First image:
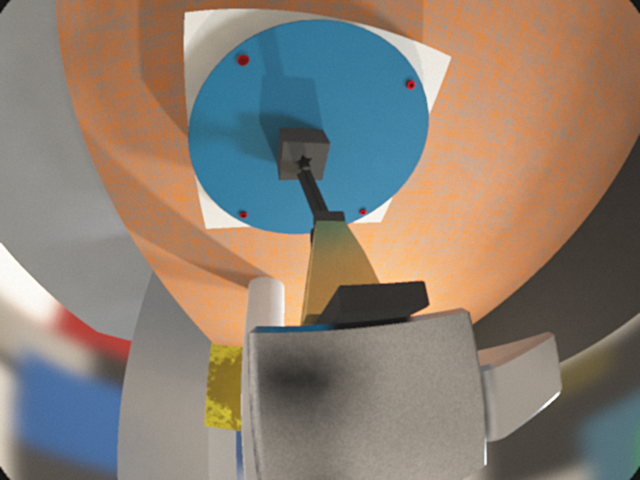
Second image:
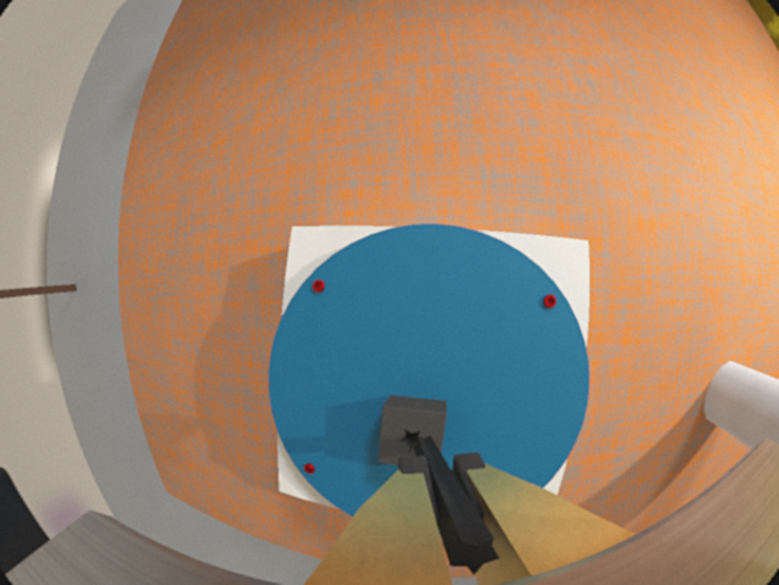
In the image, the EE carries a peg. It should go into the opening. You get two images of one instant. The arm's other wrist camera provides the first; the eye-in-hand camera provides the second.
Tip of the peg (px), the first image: (303, 173)
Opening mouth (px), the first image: (304, 162)
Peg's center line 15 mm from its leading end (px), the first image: (312, 194)
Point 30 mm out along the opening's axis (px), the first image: (315, 199)
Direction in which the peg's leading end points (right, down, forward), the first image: [-0.33, -0.84, 0.43]
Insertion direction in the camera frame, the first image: [-0.21, -0.76, 0.61]
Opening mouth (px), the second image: (411, 439)
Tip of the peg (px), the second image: (423, 443)
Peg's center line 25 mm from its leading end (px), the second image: (433, 465)
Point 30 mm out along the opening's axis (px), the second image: (398, 478)
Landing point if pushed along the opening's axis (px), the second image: (424, 440)
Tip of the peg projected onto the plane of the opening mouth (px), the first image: (303, 170)
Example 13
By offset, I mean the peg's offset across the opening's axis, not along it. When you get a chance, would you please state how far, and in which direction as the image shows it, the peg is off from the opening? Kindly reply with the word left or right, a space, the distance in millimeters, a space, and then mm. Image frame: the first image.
left 1.7 mm
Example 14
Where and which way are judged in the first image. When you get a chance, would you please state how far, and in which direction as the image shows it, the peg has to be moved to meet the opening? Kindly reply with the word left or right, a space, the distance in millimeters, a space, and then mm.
right 1.7 mm
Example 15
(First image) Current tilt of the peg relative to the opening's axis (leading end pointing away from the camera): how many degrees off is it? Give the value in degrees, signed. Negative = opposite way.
-13
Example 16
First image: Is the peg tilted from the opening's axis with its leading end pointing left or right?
Left
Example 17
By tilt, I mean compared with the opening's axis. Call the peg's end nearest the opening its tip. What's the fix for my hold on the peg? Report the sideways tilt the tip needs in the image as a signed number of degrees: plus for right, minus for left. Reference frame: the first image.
5°
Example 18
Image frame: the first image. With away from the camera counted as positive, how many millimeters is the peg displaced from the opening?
4.7 mm
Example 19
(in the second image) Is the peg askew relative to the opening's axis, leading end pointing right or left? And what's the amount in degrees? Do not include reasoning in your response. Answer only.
9° left
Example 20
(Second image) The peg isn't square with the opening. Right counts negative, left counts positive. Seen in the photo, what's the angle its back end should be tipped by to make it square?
9°
